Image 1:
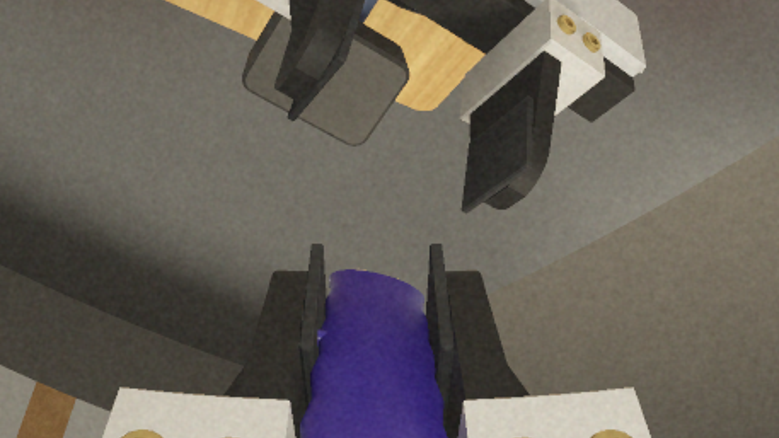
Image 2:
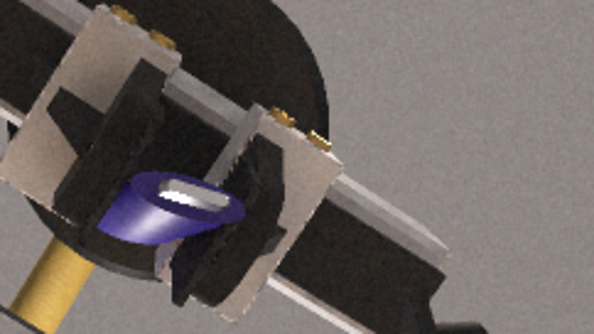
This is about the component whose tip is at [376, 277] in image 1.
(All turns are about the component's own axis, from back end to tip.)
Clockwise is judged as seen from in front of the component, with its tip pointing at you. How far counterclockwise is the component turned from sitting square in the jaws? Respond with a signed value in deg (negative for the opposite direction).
+16
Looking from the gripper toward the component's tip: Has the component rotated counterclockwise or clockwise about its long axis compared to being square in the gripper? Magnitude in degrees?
Clockwise, 16°
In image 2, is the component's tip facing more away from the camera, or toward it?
Toward
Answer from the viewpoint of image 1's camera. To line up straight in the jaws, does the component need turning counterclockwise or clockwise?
Counterclockwise
